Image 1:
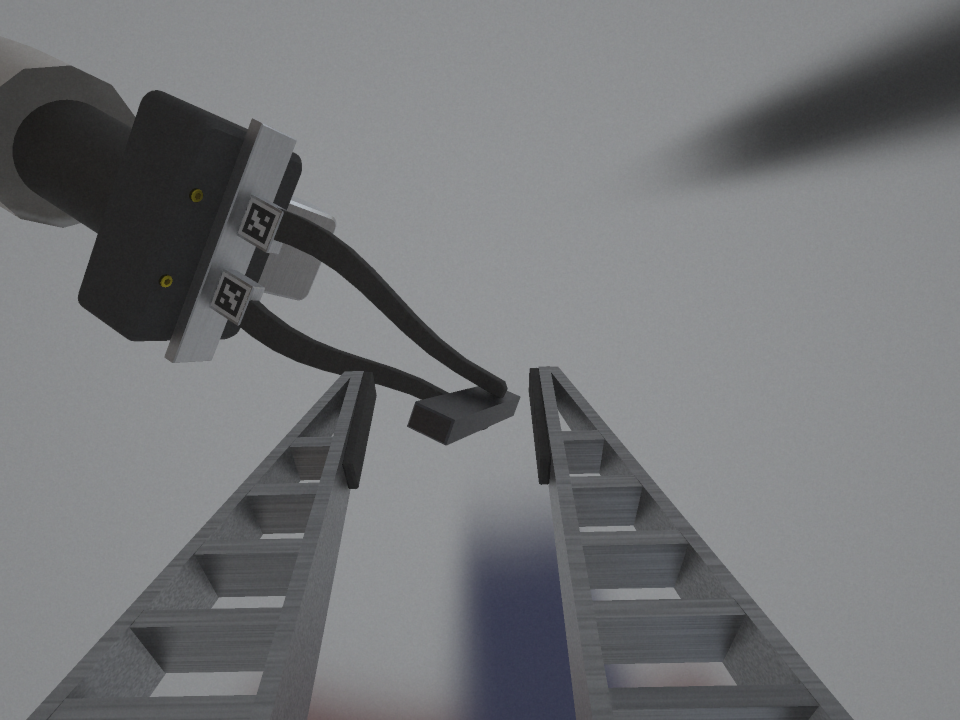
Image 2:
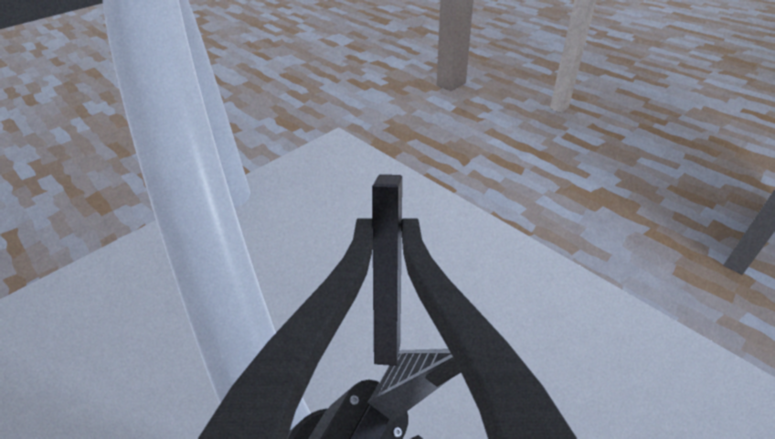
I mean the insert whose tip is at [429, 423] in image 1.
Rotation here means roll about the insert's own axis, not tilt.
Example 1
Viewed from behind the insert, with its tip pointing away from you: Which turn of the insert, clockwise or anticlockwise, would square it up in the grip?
Anticlockwise

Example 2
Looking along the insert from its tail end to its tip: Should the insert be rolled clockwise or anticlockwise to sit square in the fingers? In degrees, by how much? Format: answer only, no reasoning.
Anticlockwise, 7 degrees

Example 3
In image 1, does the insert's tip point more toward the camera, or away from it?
Toward
